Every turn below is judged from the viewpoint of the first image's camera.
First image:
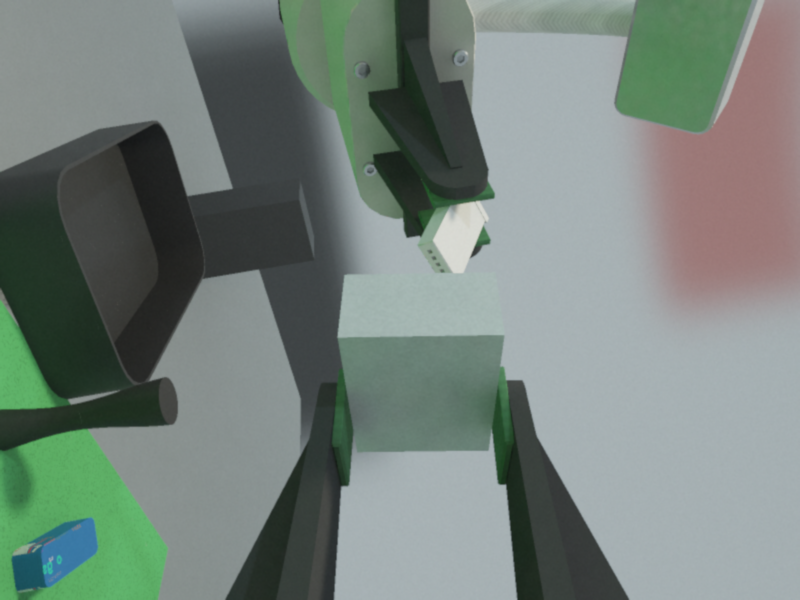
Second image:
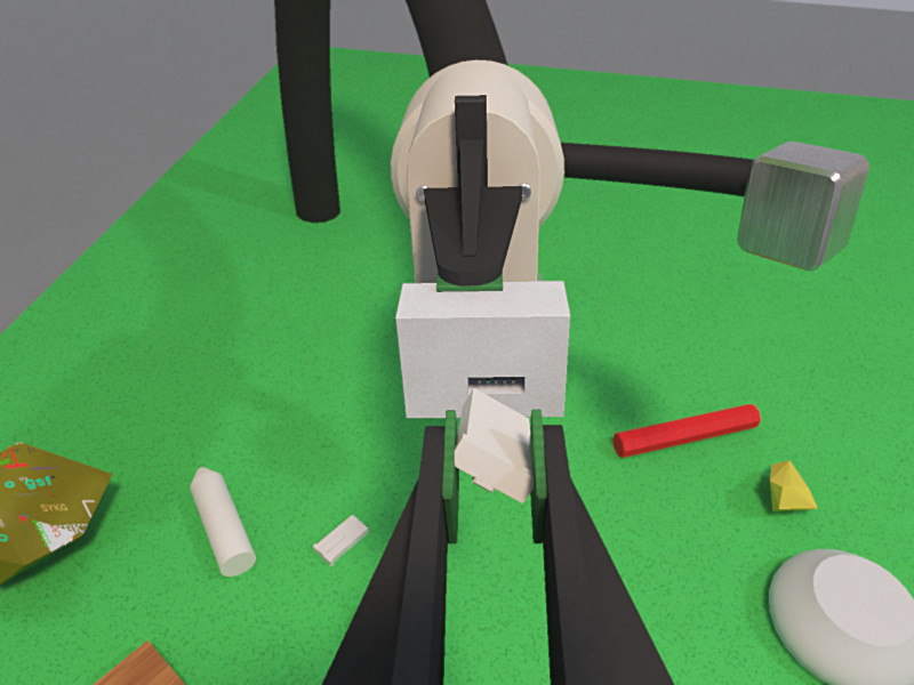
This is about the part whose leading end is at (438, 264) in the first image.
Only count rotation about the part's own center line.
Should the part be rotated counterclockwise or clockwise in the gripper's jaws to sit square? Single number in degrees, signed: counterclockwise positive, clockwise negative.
-31

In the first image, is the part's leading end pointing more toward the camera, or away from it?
toward

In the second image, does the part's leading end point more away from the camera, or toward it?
away

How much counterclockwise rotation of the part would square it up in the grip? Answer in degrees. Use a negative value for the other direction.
-31
